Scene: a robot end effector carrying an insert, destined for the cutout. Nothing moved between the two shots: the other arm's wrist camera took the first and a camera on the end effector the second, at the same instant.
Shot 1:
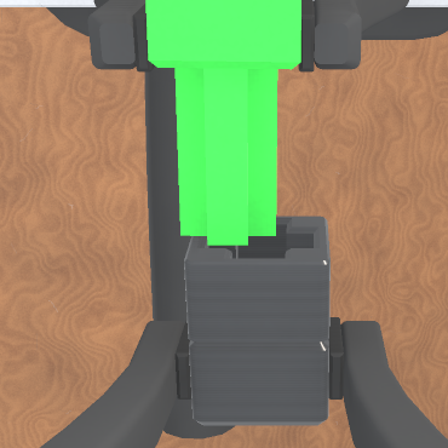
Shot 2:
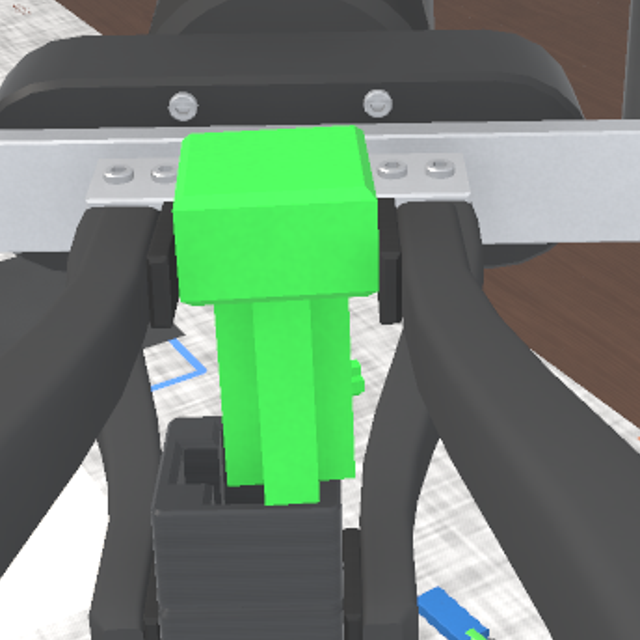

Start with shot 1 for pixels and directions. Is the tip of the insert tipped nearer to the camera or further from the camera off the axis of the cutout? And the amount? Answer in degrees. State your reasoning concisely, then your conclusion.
Tip at (229, 229)
30 mm back along its center line: (226, 7)
If it were straight, that would be at (221, 8)
The difference has a component of 0.4 px further from the camera
At about 0.92 px/mm, that's 0.4 / 0.92 = 0.4 mm
Its rear end leans asin(0.4 / 30) = 1° that way, so its tip points nearer to the camera
=> 1° nearer
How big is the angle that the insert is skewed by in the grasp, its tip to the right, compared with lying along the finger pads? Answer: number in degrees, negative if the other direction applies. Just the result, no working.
-1
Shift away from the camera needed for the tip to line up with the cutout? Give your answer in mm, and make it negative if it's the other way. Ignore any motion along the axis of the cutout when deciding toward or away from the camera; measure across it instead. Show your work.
Shot 1: tip at (229, 229), cutout at (259, 237)
Shot 2: tip at (291, 467), cutout at (250, 459)
Let g be the gap along the axis, d the offset away from shot 1's camera, and s the offset to the right in shot 1
s ≈ -4.3 mm
In shot 1 it looks 1.1 mm out along the axis: 0.94 g + 0.34 d + 0.01 s = 1.1
In shot 2 it looks -1.1 mm out along the axis: 0.85 g - 0.53 d = -1.1
Solving: g = 0.3 mm, d = 2.5 mm
=> -2.5
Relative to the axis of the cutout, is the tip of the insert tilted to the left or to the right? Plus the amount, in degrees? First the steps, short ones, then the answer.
Tip at (229, 229)
30 mm back along its center line: (226, 7)
If it were straight, that would be at (221, 8)
The difference has a component of 4.9 px to the right
At about 7.79 px/mm, that's 4.9 / 7.79 = 0.6 mm
Its rear end leans asin(0.6 / 30) = 1° that way, so its tip points to the left
=> 1° left
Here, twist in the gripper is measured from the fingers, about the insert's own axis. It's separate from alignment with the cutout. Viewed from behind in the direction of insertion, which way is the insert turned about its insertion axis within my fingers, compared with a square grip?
Anticlockwise
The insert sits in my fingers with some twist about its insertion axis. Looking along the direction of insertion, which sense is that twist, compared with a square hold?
Counterclockwise
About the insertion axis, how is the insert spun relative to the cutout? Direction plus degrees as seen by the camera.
CCW 3°
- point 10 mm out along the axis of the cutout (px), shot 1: (258, 167)
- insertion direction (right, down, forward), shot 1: [0.00, 0.91, 0.42]
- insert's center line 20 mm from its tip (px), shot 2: (281, 296)
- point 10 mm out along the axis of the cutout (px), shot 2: (246, 376)
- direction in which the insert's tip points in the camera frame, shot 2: [0.03, 0.92, 0.38]
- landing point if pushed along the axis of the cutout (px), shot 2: (291, 470)
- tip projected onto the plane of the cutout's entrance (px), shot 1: (229, 231)
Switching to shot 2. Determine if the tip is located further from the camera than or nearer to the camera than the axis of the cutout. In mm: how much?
2.5 mm nearer
